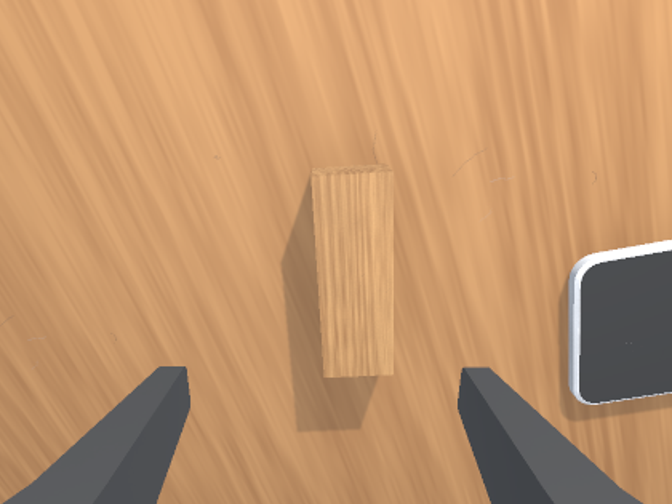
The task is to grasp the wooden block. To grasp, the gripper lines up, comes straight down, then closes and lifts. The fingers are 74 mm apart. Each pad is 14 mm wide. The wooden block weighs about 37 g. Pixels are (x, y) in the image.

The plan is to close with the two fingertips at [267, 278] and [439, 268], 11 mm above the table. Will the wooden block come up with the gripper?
Yes
